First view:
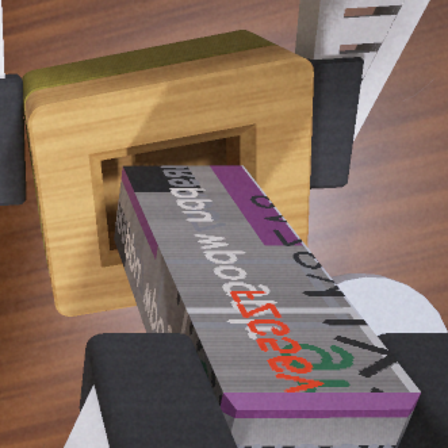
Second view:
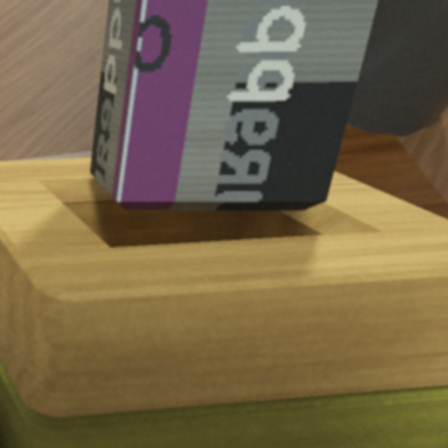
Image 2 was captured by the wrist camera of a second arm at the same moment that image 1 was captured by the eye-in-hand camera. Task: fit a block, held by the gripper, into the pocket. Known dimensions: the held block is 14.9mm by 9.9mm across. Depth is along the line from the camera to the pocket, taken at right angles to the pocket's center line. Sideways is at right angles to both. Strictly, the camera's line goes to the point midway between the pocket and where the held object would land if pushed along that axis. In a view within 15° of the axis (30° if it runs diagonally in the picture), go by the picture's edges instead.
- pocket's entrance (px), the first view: (175, 199)
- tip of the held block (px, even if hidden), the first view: (175, 200)
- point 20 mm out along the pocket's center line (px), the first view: (216, 261)
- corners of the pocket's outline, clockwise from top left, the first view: (102, 164), (243, 138), (244, 232), (111, 255)
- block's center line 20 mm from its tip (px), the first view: (216, 276)
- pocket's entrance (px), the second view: (193, 203)
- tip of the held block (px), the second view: (195, 197)
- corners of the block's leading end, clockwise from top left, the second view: (101, 185), (259, 185), (304, 210), (124, 210)
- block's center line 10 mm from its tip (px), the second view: (219, 63)
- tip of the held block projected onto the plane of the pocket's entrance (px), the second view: (194, 203)
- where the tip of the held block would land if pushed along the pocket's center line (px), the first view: (174, 199)
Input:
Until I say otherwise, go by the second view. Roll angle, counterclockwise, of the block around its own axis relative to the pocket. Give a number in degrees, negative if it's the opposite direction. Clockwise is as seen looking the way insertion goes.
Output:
-10.9
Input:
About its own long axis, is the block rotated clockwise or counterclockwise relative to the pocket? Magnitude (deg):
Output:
10.9° clockwise
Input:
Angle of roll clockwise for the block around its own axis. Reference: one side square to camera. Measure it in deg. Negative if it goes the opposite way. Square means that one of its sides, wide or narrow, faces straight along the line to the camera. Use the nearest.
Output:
-20.3
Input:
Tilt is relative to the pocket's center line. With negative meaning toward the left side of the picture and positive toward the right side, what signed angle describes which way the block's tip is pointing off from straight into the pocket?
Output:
+2.2°
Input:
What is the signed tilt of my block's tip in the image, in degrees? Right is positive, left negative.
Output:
2.2°
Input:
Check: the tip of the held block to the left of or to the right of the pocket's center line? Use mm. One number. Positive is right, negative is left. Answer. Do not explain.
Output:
0.1
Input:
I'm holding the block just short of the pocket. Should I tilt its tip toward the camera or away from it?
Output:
Away from the camera.
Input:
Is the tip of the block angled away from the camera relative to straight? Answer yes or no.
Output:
no
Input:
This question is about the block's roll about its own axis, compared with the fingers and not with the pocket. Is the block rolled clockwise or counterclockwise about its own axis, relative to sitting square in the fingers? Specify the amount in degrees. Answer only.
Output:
0.0°
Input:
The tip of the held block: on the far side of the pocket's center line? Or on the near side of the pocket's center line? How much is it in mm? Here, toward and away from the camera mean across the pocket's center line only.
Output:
0.0 mm
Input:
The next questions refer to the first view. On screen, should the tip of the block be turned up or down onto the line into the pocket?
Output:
down
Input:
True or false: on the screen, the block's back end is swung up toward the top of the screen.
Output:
False
